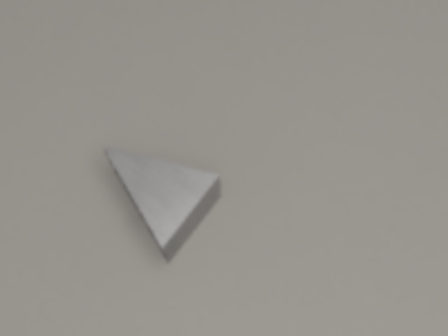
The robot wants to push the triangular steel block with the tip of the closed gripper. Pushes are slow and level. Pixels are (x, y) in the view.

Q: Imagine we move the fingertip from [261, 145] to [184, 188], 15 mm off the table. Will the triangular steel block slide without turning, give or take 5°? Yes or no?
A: No
